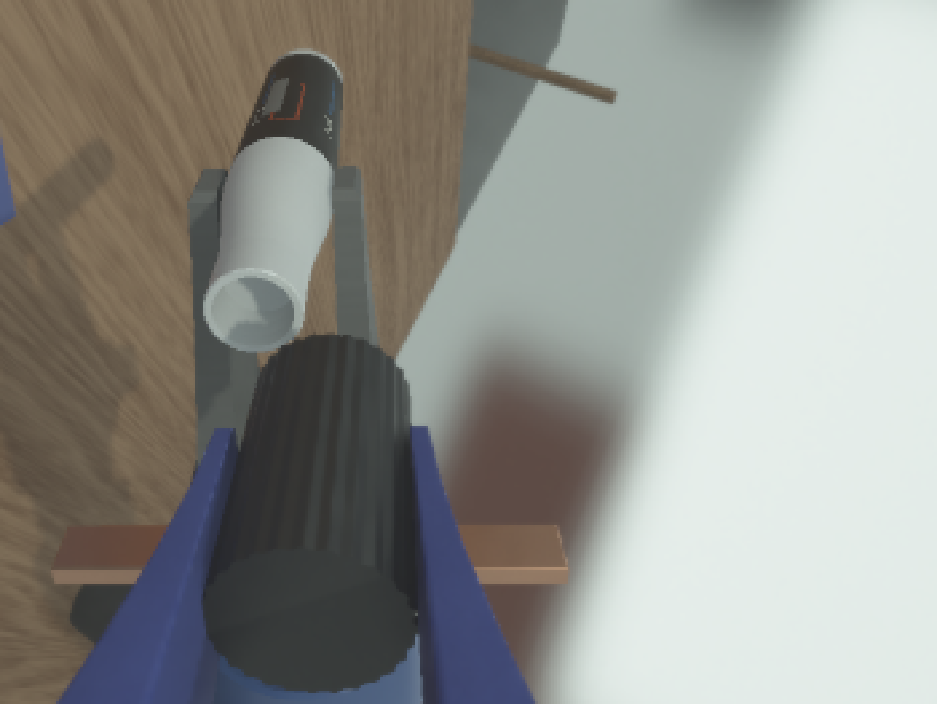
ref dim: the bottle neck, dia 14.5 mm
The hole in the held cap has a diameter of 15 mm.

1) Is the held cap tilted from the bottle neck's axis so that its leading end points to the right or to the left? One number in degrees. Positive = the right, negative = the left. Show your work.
Leading end at [332, 396]
30 mm back along its center line: [308, 621]
If it were straight, that would be at [321, 621]
The difference has a component of 13.3 px to the left
At about 10.67 px/mm, that's 13.3 / 10.67 = 1.2 mm
Its back end leans asin(1.2 / 30) = 2° that way, so its leading end points to the right
Final answer: 2
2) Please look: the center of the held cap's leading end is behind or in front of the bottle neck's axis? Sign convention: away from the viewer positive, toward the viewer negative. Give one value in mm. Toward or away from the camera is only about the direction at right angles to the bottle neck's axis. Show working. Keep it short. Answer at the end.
Leading end at [332, 396], bottle neck at [253, 312]
Gap along the axis ≈ 11.4 mm
Pushed straight on, it lands at [335, 341]
Its miss has a component of 18.3 px away from the viewer
Scale that way ≈ 5.72 px/mm
Offset = 18.3 / 5.72 = 3.2 mm
Final answer: 3.2
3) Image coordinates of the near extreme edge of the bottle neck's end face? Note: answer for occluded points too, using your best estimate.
[257, 269]
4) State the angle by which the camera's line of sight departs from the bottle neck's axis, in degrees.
36°
